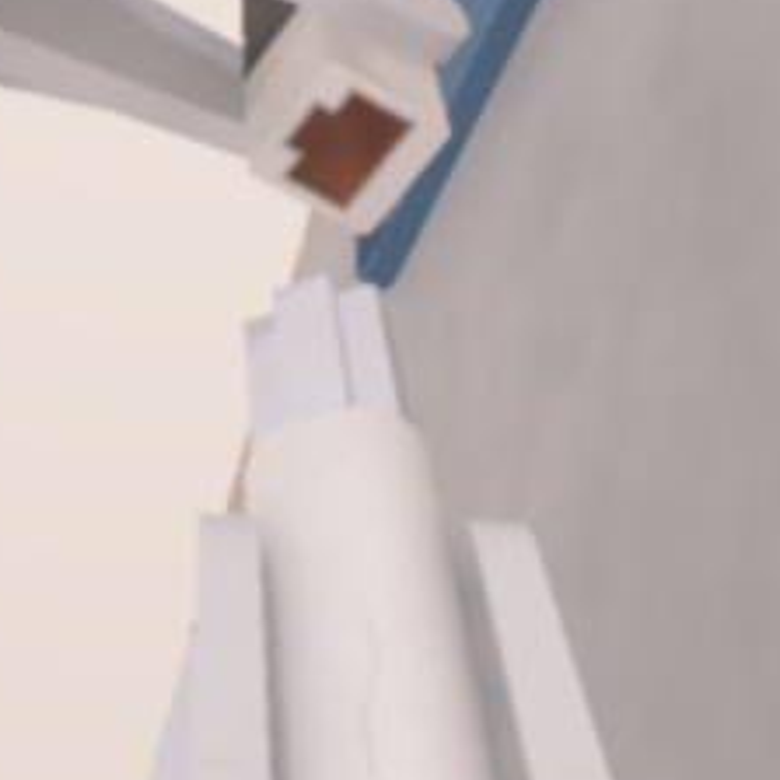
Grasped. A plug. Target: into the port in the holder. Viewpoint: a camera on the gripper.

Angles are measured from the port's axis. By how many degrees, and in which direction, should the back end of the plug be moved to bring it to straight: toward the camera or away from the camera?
2°, away from the camera

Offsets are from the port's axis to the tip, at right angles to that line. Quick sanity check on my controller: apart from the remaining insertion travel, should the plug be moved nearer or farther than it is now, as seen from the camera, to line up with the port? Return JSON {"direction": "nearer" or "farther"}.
{"direction": "farther"}

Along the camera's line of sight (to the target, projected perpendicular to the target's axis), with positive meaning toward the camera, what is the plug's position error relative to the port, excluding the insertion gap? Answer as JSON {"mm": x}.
{"mm": 3.0}

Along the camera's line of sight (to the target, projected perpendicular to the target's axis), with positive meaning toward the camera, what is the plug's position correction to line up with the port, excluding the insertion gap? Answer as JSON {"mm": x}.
{"mm": -3.0}

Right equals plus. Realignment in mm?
4.7 mm

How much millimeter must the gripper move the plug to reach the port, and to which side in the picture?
4.7 mm to the right

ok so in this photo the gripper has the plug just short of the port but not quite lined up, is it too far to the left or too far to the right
too far to the left

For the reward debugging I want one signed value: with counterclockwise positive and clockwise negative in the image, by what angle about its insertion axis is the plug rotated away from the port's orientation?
-38°

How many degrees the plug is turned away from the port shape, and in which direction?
38° clockwise
